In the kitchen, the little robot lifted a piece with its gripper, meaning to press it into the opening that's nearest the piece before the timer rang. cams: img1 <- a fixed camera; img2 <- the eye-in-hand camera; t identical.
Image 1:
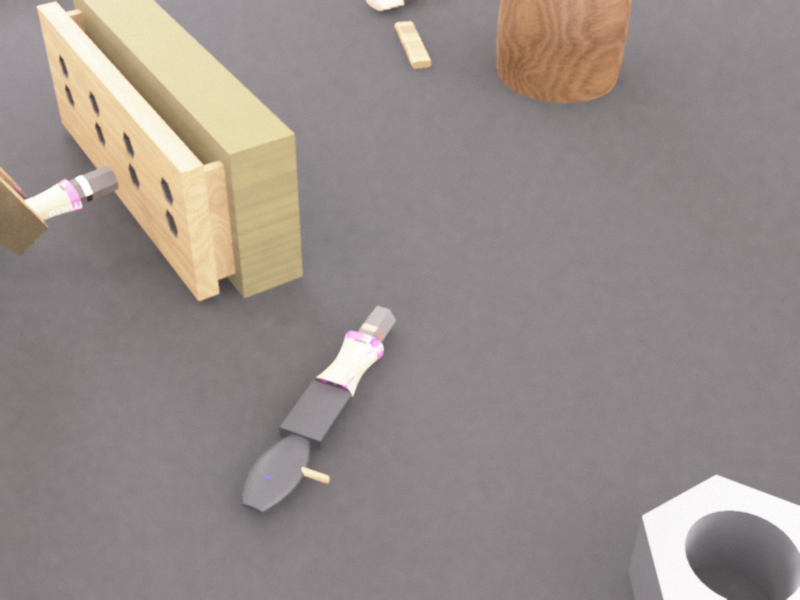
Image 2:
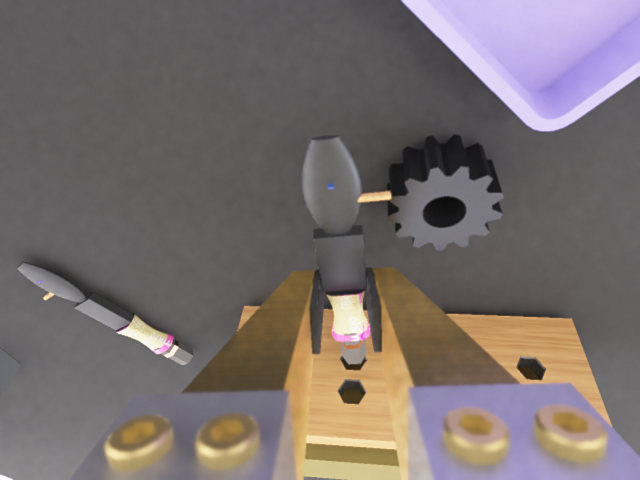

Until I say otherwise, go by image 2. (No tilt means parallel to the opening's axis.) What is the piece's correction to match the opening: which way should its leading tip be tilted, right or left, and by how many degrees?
Left, 3.4 degrees
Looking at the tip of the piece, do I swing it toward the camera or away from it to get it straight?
Away
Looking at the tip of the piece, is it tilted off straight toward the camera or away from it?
Toward
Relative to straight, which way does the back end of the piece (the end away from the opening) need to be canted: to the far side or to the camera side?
Camera side
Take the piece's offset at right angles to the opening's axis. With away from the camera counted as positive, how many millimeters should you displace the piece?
1.9 mm
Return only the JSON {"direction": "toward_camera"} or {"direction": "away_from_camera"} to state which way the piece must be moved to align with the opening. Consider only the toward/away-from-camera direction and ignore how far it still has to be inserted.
{"direction": "away_from_camera"}
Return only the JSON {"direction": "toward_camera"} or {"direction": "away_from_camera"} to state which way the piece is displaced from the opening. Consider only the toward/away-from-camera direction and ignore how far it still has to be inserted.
{"direction": "toward_camera"}
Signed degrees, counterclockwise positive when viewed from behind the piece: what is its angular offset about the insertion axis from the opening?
+5.3
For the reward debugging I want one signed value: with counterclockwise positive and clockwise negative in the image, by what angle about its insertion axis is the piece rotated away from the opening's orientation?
5.3°
